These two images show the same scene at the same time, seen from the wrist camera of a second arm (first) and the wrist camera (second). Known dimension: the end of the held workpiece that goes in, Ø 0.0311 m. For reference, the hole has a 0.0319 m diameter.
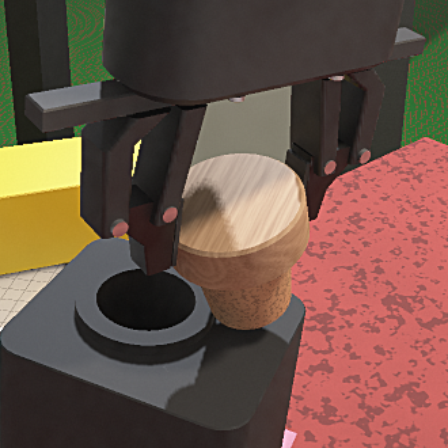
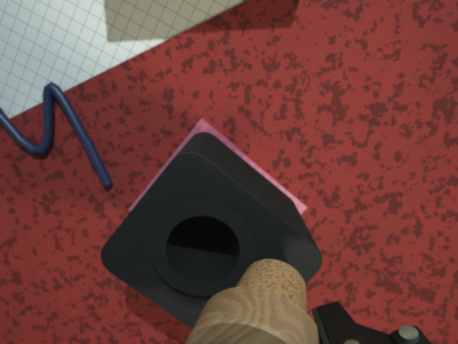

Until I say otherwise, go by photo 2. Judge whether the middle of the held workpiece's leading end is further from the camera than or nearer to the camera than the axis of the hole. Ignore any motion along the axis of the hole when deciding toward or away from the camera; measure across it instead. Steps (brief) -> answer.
Photo 2: leading end at (274, 285), hole at (202, 250)
Photo 1: leading end at (250, 296), hole at (146, 298)
Let g be the gap along the axis, d the offset away from photo 2's camera, and s the offset to the right in photo 2
s ≈ 29.9 mm
In photo 2 it looks 9.0 mm out along the axis: 0.48 g + 0.85 d - 0.19 s = 9.0
In photo 1 it looks 2.4 mm out along the axis: 0.79 g - 0.58 d + 0.19 s = 2.4
Solving: g = 6.0 mm, d = 13.9 mm
Answer: Further

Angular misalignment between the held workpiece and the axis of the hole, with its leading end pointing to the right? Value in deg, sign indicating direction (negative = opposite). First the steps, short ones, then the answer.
Leading end at (274, 285)
20 mm back along its center line: (264, 321)
If it were straight, that would be at (281, 318)
The difference has a component of 16.7 px to the left
At about 2.77 px/mm, that's 16.7 / 2.77 = 6.0 mm
Its rear end leans asin(6.0 / 20) = 17° that way, so its leading end points to the right
Answer: 17

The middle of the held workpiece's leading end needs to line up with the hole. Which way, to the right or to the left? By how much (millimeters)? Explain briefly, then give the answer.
Leading end at (274, 285), hole at (202, 250)
Gap along the axis ≈ 6.1 mm
Pushed straight in, it lands at (272, 277)
Its miss has a component of 68.9 px to the right
Scale that way ≈ 2.31 px/mm
Offset = 68.9 / 2.31 = 29.8 mm
Answer: Left, 29.8 mm

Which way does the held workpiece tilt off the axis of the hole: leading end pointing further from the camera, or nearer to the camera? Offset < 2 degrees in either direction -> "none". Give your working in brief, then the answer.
If it were straight, the held workpiece would be seen about 35° from end-on
It's seen about 41° from end-on
Its rear end leans 41 - 35 = 6° further from the camera, so its leading end points nearer to the camera
Answer: Nearer
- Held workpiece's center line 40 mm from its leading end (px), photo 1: (231, 205)
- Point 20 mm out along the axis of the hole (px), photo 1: (150, 246)
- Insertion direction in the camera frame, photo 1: [-0.12, 0.90, 0.42]
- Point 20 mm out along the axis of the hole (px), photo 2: (197, 277)
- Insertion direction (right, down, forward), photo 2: [0.01, -0.25, 0.97]
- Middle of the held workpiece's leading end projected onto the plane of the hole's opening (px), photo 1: (247, 311)

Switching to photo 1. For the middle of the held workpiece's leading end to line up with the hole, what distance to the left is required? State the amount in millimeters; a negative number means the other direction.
32.9

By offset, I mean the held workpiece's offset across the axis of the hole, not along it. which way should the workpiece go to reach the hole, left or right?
left
